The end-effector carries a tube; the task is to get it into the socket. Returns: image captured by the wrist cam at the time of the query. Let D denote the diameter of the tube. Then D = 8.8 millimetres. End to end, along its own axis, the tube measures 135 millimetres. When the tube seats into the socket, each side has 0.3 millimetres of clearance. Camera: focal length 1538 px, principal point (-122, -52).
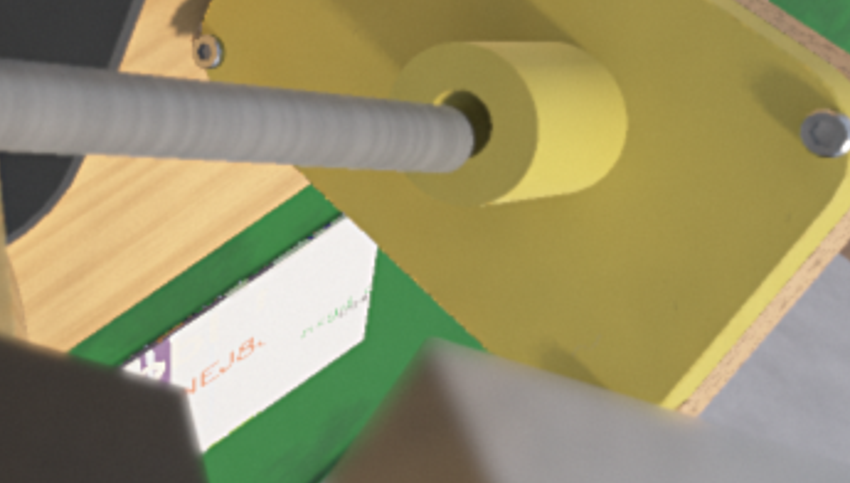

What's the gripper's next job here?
Swing the tube's tail end 4.8° down in the image, pivoting on its tip. Move the tube 2 mm up in the image and 3 mm away from the camera. Then guide it straight in.

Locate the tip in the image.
(440, 138)

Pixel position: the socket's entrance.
(459, 124)

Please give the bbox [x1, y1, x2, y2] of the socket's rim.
[427, 89, 492, 158]

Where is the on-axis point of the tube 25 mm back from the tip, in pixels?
(331, 130)

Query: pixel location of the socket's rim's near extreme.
(491, 121)

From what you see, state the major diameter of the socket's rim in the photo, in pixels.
70 px

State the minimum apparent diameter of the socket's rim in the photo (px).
63 px

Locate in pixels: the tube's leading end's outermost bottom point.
(443, 172)

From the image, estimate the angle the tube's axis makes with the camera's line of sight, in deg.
29.4°

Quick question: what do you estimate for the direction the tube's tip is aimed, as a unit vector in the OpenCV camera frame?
[0.76, 0.12, 0.64]

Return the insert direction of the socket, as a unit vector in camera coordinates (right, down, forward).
[0.77, 0.03, 0.64]

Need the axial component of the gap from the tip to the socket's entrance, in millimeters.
10 mm

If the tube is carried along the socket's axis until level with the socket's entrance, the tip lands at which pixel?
(480, 135)
